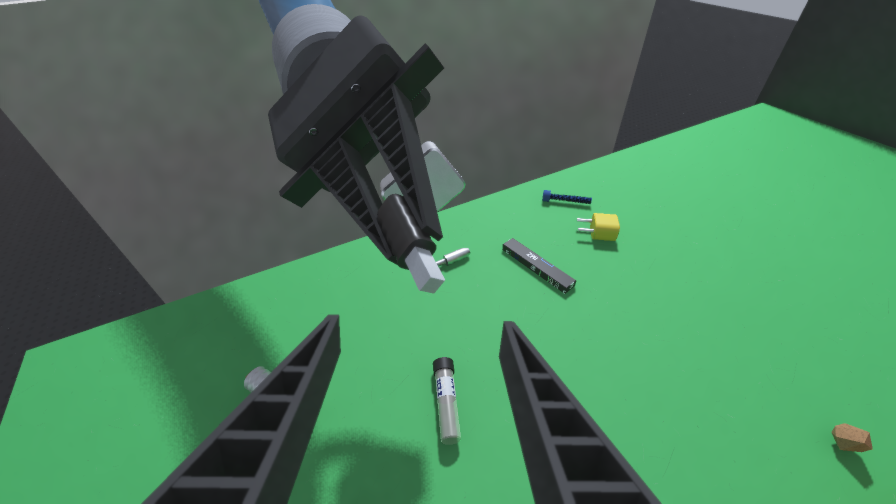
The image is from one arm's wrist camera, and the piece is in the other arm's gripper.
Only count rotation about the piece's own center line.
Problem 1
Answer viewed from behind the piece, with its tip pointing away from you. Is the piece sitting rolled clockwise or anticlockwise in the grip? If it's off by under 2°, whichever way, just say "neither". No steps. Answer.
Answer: Clockwise

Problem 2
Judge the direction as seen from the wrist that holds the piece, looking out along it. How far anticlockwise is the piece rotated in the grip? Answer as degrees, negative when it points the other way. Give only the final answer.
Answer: -14

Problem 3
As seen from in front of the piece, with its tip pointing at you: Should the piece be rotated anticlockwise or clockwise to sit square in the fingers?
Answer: Clockwise
